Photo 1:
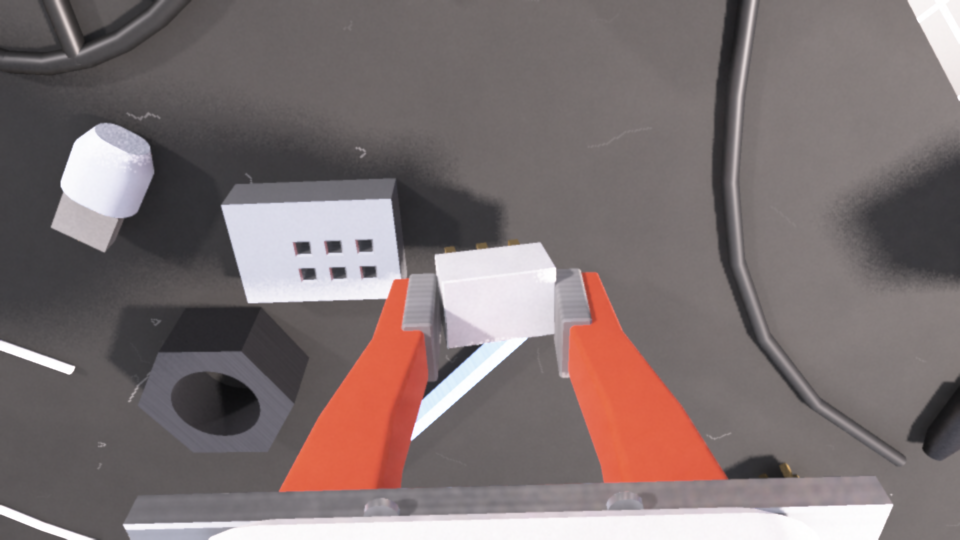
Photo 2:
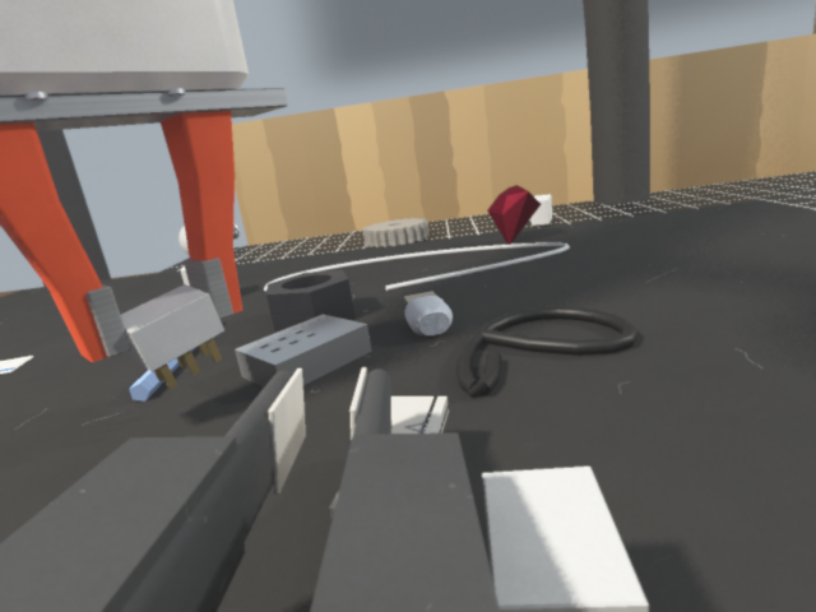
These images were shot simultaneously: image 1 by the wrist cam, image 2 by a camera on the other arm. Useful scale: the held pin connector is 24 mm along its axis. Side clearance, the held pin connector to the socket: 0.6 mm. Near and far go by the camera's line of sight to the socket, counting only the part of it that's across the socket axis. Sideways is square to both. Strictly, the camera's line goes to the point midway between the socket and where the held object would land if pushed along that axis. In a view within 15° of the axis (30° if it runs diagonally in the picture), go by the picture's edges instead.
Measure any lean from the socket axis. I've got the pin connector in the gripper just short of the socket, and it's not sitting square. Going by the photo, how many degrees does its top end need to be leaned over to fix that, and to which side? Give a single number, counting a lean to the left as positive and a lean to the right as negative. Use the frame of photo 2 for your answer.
-7°

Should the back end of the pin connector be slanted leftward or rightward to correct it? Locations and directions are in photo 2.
It should be slanted rightward.

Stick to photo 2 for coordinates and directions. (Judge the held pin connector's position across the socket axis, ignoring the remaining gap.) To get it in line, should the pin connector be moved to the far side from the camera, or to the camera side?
To the far side from the camera, 15.7 mm.

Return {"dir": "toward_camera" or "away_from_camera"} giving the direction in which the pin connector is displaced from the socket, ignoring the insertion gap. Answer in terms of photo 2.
{"dir": "toward_camera"}

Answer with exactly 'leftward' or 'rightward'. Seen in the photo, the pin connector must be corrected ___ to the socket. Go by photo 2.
rightward

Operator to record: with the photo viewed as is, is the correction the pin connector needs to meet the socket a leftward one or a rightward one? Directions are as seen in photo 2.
Rightward

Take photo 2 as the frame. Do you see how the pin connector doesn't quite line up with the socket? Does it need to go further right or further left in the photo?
It needs to go further right.

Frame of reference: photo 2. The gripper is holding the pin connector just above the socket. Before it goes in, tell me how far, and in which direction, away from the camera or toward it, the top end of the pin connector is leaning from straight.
9 degrees, toward the camera

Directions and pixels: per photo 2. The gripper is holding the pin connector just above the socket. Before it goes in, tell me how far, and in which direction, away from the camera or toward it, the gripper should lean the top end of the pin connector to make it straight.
9 degrees, away from the camera
